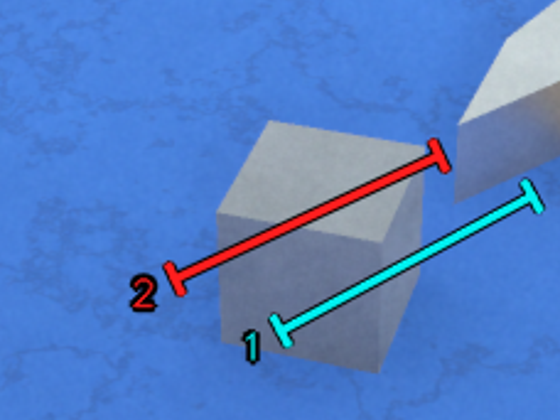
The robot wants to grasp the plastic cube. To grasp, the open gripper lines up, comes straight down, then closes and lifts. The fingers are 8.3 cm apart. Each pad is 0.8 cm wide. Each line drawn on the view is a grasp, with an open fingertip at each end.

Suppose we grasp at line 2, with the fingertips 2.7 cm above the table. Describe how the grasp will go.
It's held firmly, and lifts cleanly.
